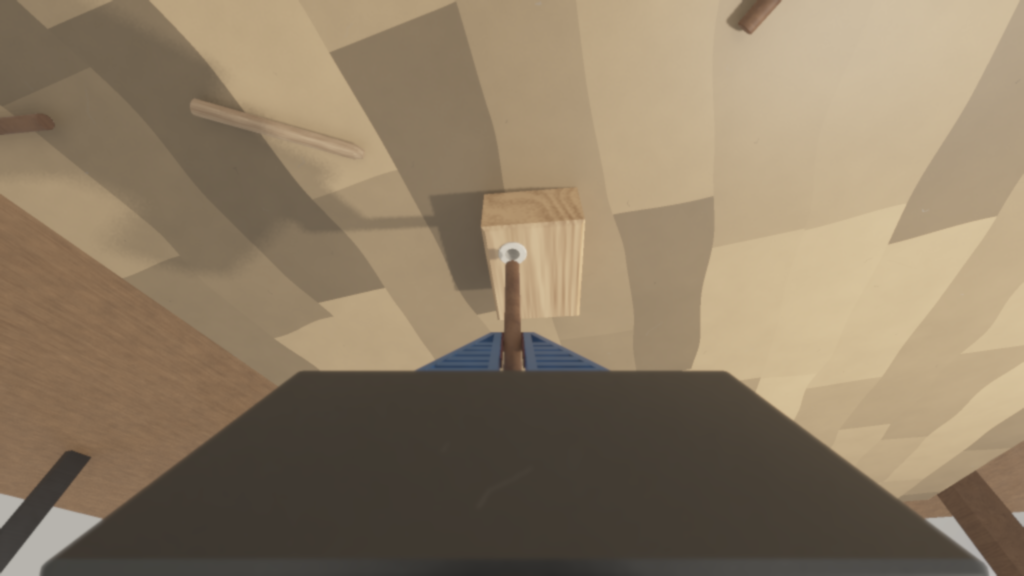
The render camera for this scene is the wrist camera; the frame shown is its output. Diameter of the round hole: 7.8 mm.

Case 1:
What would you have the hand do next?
It's lined up and straight, so slide it straight in.
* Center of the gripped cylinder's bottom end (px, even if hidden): (512, 264)
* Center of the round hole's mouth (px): (512, 254)
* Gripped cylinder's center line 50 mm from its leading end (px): (512, 346)
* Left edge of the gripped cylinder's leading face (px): (506, 264)
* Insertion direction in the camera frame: [0.00, -0.71, 0.71]
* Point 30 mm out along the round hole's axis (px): (512, 296)
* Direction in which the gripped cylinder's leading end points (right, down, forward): [0.00, -0.70, 0.71]
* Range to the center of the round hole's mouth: 19.1 cm
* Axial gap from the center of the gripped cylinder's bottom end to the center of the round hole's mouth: 8 mm
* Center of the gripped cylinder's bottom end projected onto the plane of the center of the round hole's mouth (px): (512, 254)
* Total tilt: 0 degrees
